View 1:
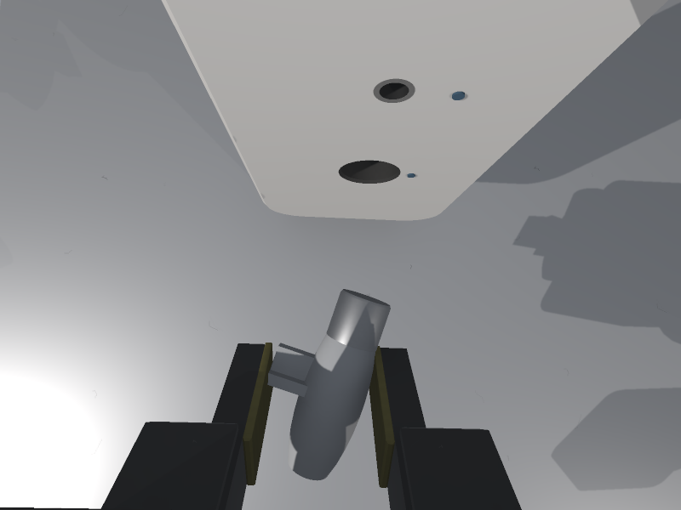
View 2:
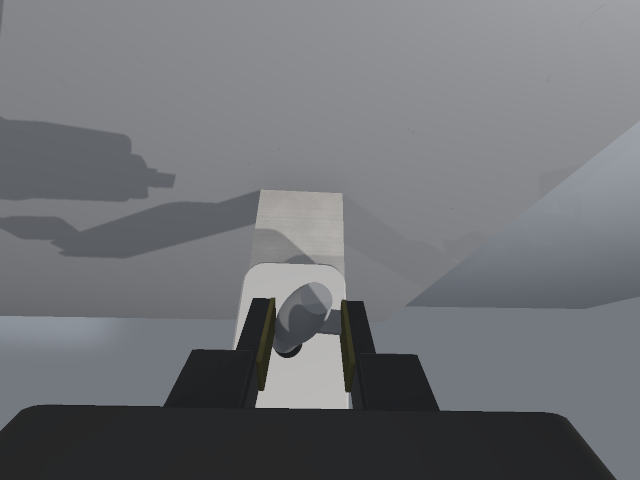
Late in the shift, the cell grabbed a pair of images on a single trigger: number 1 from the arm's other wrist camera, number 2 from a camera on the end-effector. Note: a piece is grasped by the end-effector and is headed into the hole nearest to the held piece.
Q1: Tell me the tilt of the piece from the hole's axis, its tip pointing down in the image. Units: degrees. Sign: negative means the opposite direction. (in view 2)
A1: 10

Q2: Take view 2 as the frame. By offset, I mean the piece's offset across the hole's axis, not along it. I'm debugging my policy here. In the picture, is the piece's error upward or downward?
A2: Downward

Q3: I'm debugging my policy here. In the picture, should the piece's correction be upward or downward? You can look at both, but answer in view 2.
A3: Upward
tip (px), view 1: [366, 297]
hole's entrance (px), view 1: [369, 172]
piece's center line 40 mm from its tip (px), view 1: [310, 459]
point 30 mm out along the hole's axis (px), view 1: [366, 293]
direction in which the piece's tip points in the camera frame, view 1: [0.32, -0.95, -0.01]
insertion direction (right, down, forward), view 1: [0.03, -0.98, 0.17]
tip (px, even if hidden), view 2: [283, 337]
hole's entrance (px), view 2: [288, 342]
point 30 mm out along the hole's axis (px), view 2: [283, 335]
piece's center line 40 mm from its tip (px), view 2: [314, 299]
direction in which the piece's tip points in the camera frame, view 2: [-0.34, 0.57, 0.75]
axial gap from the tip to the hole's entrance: 31.0 mm
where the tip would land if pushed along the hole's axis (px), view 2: [288, 343]
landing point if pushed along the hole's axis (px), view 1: [369, 171]

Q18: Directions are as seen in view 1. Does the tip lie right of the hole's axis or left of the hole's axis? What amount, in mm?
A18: left, 0.1 mm
